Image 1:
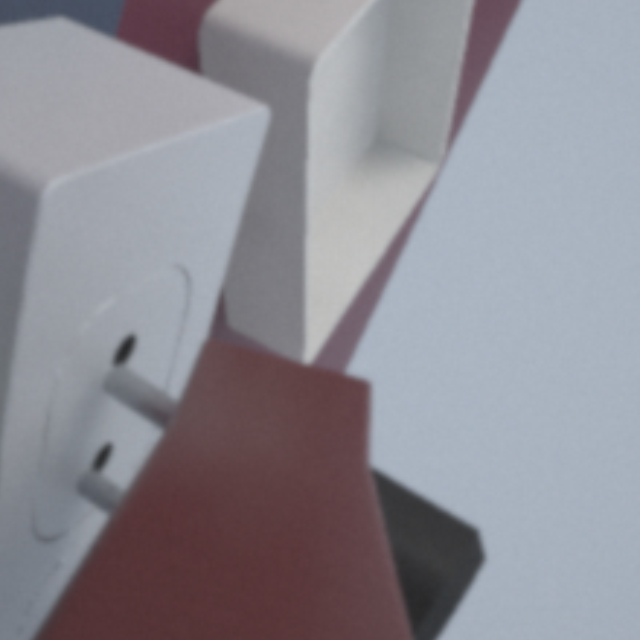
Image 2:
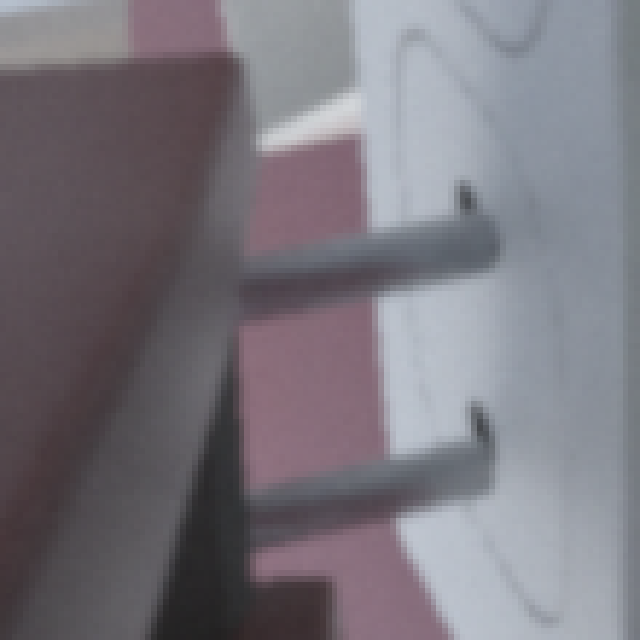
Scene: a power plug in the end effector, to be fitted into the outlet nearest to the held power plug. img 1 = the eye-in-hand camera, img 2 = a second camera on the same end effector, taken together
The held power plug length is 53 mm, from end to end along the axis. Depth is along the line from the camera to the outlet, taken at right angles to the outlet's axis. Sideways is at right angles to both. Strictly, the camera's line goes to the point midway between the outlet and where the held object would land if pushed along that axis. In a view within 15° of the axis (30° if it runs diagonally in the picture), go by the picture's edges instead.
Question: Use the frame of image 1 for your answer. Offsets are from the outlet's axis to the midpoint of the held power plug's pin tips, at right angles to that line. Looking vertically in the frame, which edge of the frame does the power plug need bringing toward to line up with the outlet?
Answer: The top edge
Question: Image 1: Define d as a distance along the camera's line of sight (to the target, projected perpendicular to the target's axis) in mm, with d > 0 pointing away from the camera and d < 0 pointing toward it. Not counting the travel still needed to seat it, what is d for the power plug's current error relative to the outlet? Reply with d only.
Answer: -3
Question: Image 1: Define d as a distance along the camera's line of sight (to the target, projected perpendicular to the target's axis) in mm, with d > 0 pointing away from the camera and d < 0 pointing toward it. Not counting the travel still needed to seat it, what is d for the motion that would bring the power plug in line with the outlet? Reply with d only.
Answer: 3
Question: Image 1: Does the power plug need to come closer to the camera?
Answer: No.
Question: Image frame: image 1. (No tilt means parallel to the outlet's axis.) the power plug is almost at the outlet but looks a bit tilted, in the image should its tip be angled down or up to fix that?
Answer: its tip should be angled down.
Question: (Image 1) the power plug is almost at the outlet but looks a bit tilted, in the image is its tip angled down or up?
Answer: its tip is angled up.
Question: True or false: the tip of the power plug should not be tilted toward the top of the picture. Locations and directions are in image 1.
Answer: True
